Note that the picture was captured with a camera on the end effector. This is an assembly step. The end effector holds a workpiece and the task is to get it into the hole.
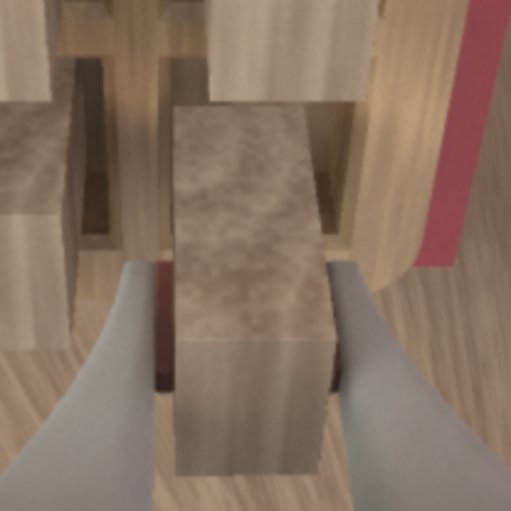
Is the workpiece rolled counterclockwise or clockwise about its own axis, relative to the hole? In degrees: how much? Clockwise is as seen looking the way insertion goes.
0°
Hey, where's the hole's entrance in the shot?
(260, 160)
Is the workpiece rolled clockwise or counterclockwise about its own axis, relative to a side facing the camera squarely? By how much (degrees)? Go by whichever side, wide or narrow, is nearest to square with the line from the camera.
5° clockwise
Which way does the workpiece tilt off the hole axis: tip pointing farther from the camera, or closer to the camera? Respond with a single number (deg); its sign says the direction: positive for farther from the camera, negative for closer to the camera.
0
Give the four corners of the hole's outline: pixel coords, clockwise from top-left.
(171, 66), (363, 66), (339, 242), (170, 242)
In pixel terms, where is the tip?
(235, 176)
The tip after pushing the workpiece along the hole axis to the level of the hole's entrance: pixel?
(233, 158)
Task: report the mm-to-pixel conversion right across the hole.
7.7
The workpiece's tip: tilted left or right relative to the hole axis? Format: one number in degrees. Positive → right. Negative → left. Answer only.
0
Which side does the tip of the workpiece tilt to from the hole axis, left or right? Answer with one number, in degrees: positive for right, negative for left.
0
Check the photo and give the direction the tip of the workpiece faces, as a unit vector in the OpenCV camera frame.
[0.00, -0.64, 0.77]
